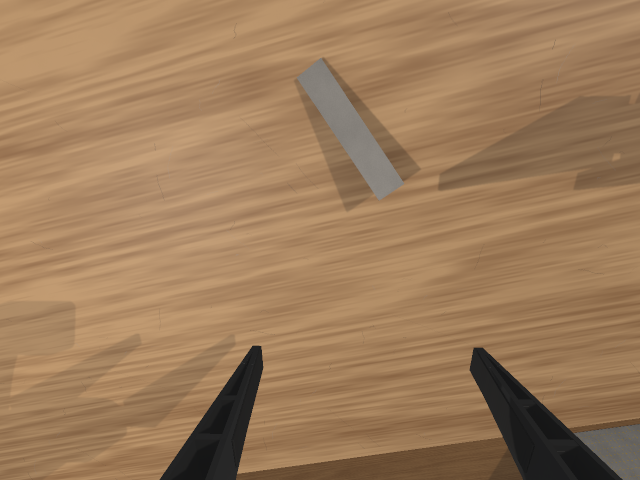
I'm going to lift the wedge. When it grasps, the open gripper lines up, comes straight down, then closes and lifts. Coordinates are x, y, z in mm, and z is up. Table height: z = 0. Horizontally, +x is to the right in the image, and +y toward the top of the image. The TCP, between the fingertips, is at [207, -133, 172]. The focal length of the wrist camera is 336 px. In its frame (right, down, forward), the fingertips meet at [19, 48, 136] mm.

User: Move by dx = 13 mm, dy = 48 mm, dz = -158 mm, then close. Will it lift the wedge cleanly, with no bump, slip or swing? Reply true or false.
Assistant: true

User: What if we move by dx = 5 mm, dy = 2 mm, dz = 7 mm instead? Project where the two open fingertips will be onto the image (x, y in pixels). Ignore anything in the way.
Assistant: [271, 366] and [492, 368]

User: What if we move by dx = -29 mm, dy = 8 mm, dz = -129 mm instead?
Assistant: [256, 231] and [367, 231]

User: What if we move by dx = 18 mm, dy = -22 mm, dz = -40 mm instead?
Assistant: [312, 340] and [469, 341]

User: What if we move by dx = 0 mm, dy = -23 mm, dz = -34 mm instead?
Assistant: [277, 347] and [438, 349]
